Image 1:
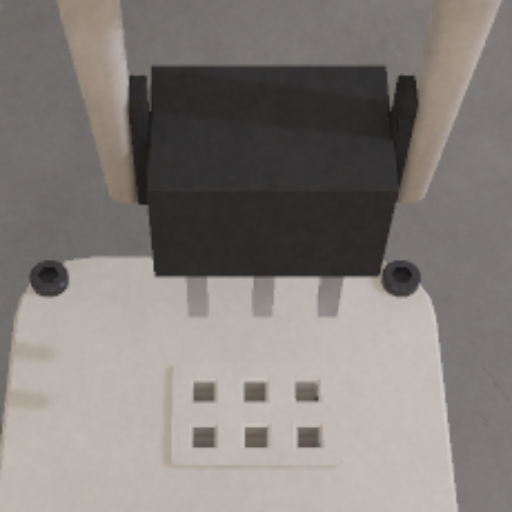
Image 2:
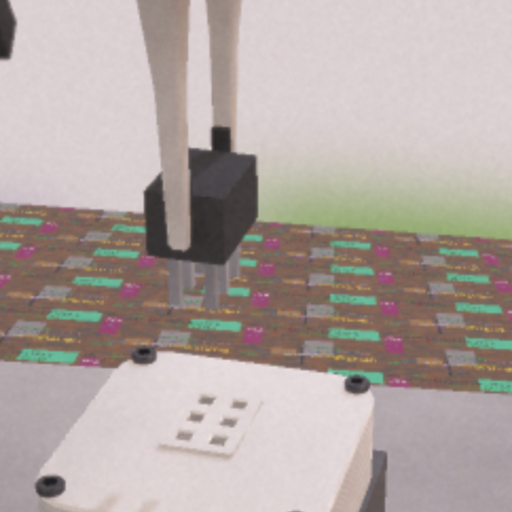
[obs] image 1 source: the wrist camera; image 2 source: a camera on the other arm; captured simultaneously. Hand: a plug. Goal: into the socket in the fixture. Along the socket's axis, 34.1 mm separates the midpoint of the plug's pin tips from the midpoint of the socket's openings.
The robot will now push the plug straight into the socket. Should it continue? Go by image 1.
Yes. It's lined up and straight, so guide it straight in.
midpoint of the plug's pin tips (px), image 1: (261, 282)
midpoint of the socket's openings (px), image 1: (255, 412)
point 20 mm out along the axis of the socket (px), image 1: (259, 344)
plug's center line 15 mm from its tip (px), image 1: (266, 205)
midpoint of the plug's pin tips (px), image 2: (205, 289)
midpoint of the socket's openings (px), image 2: (211, 418)
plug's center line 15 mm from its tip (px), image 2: (203, 227)
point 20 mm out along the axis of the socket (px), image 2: (209, 344)
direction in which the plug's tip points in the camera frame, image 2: [-0.04, 0.87, 0.50]
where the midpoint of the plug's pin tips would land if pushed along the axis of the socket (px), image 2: (210, 419)
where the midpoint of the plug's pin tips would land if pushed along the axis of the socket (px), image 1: (254, 410)
